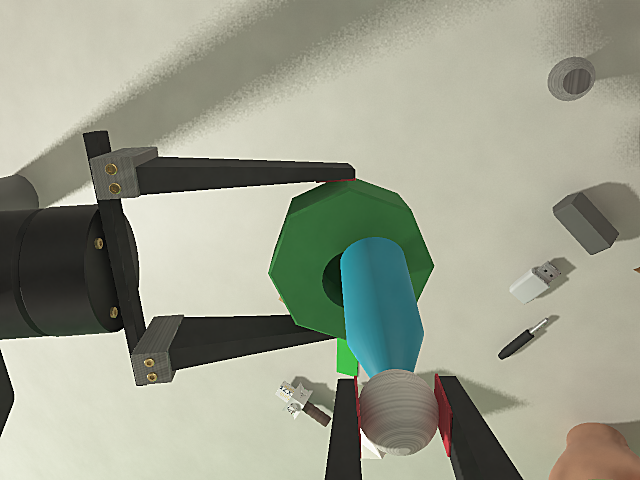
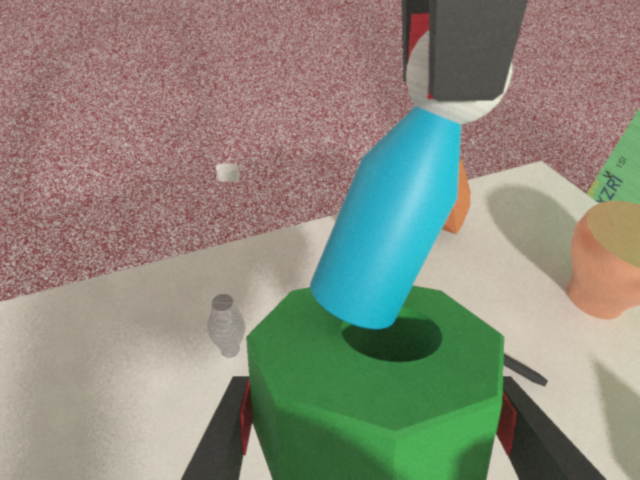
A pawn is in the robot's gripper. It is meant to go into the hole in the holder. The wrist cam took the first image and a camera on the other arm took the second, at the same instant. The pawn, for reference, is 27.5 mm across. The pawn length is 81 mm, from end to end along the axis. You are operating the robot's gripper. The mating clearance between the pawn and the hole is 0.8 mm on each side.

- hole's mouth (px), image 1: [354, 280]
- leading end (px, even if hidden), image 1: [372, 261]
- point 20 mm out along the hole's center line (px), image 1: [358, 300]
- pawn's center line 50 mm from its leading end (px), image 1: [389, 360]
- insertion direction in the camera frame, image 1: [-0.01, -0.32, 0.95]
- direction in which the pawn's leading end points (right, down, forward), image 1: [-0.02, -0.63, 0.78]
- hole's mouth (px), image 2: [390, 330]
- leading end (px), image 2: [352, 300]
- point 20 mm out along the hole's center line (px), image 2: [395, 268]
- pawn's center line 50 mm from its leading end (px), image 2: [424, 143]
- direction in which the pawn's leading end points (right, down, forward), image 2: [-0.35, 0.87, 0.36]
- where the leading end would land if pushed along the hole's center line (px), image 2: [351, 316]
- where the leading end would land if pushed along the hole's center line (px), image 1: [370, 256]
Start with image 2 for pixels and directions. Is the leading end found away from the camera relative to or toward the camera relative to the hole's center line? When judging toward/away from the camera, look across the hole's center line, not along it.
away
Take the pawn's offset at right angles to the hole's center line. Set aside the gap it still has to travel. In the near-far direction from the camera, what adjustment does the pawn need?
Move it nearer the camera.
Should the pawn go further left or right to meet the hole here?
right
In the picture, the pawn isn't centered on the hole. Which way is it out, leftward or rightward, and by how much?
Leftward, 12 mm
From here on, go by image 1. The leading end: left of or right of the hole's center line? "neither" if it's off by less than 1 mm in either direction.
right
